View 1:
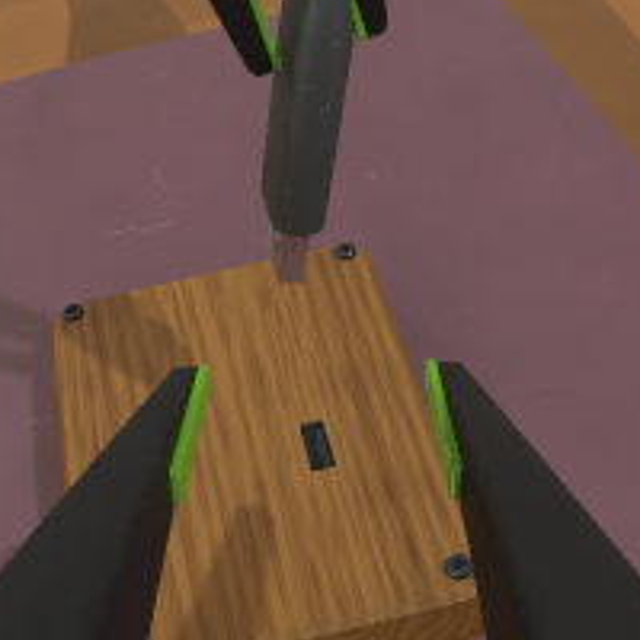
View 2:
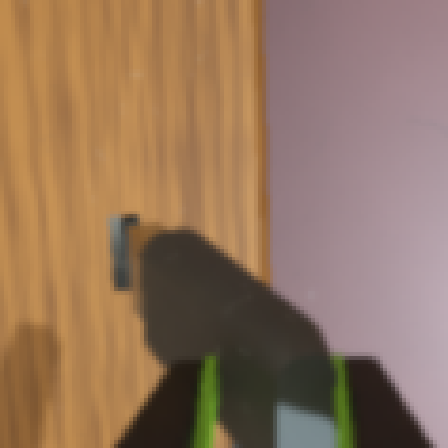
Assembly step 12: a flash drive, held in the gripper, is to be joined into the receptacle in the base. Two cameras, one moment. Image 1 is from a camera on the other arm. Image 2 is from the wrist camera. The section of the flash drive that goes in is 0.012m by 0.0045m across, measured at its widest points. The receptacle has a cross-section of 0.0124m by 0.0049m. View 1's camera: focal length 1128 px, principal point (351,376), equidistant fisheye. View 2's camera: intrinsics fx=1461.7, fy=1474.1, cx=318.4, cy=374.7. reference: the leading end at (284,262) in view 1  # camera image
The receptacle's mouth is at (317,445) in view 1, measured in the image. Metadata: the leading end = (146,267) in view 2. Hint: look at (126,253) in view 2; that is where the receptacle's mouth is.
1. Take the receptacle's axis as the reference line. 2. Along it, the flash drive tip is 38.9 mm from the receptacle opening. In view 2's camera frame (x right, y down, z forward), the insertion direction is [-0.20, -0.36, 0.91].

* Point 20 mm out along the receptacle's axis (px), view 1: (306,374)
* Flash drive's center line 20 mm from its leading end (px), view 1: (296,168)
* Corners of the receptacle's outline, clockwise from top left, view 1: (299,425), (323,419), (336,466), (311,472)
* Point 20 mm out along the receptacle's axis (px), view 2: (136,292)
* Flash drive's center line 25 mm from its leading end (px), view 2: (211,326)
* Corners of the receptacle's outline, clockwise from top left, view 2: (108,216), (139,214), (144,289), (113,291)
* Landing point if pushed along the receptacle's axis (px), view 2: (124,193)
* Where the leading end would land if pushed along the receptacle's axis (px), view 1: (308,409)
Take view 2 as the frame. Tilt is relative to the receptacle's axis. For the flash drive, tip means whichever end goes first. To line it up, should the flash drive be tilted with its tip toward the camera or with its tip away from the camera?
Tilt it 3° with its tip away from the camera.
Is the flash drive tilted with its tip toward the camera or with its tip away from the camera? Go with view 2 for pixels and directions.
It's tilted 3° with its tip toward the camera.
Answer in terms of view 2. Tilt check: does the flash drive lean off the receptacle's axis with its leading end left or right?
Left
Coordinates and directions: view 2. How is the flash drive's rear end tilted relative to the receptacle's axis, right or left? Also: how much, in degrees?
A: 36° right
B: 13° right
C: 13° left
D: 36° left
B
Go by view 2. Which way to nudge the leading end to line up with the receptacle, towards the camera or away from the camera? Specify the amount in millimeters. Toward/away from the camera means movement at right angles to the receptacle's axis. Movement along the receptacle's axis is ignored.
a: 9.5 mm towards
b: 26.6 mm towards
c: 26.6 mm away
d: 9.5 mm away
d
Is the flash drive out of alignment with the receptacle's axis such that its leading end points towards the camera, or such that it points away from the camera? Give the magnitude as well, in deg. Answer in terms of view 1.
1° towards
